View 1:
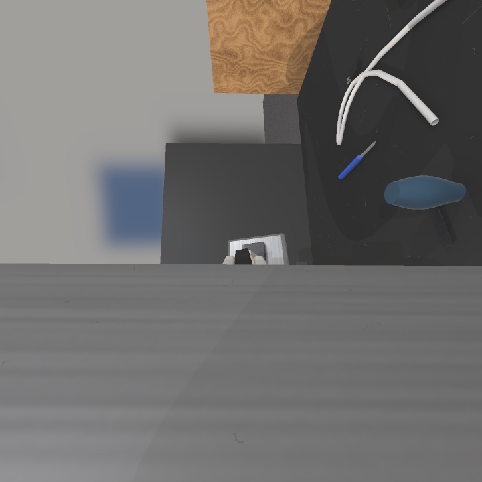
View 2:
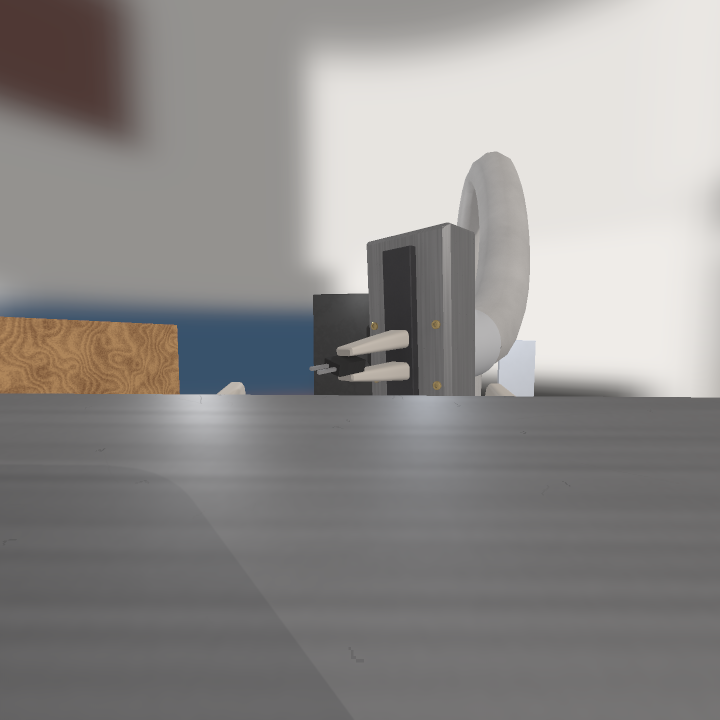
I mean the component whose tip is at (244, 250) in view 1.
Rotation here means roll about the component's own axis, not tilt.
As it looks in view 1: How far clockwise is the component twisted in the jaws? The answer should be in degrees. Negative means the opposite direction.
-15
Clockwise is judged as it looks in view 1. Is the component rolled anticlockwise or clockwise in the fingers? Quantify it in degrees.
Anticlockwise, 15 deg
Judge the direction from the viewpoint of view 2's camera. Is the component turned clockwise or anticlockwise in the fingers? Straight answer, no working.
Clockwise
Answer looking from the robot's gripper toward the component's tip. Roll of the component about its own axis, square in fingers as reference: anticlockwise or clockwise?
Anticlockwise
